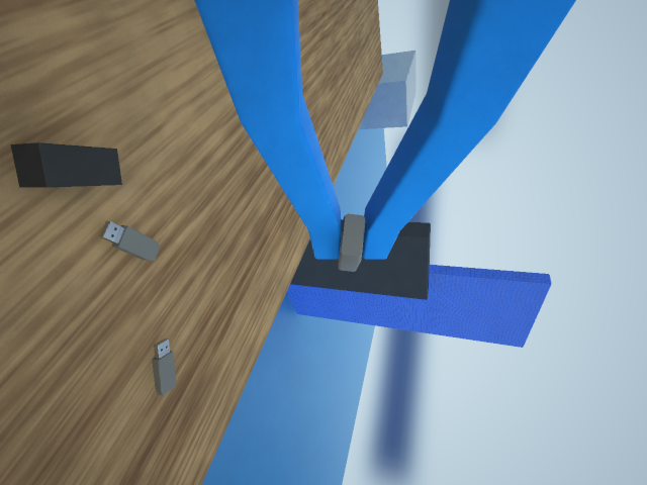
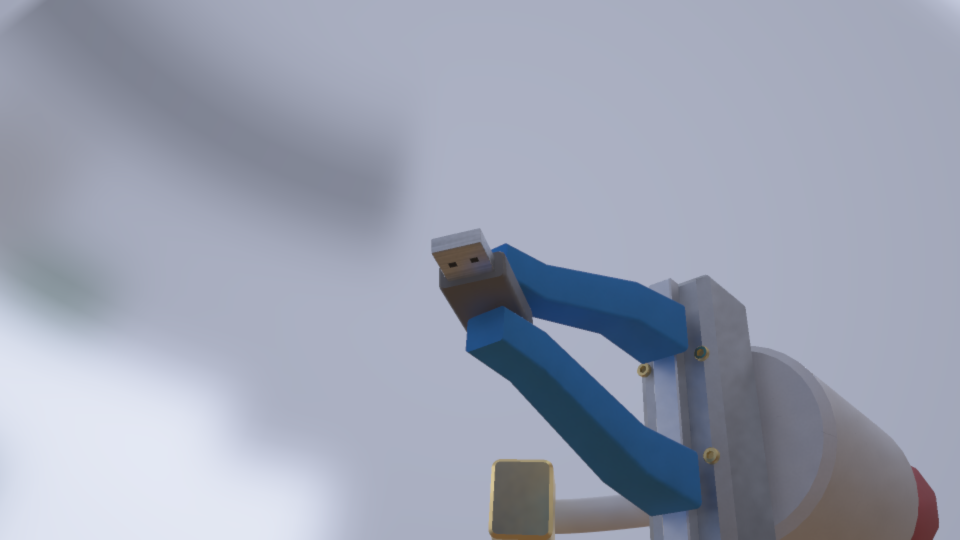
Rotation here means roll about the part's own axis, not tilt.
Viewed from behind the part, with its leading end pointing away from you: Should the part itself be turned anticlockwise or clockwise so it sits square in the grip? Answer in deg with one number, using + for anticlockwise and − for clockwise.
+7
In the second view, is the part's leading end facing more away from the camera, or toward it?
Toward
